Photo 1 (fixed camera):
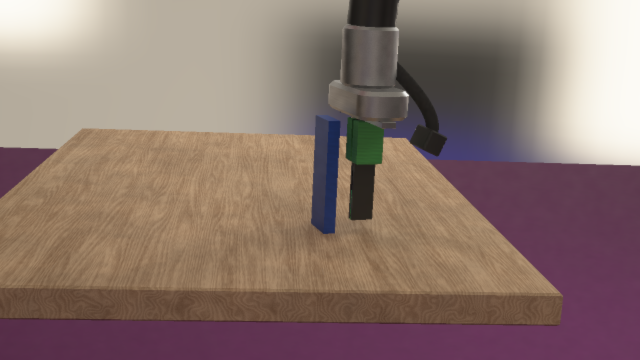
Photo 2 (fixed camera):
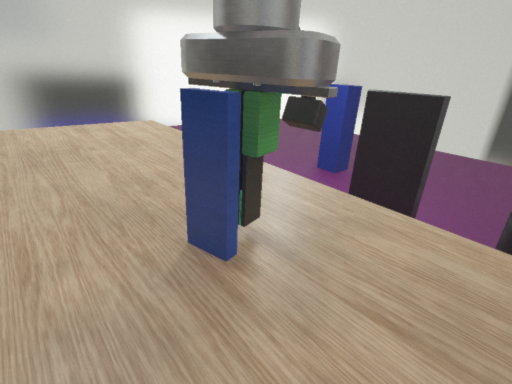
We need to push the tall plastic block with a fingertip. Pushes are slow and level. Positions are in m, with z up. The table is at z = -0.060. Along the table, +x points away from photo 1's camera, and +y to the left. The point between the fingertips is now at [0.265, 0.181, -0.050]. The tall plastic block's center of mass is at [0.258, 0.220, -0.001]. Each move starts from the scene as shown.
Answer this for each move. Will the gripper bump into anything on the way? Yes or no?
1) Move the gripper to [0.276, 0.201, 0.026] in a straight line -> No
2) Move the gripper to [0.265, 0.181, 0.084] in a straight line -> No
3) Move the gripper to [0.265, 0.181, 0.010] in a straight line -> No
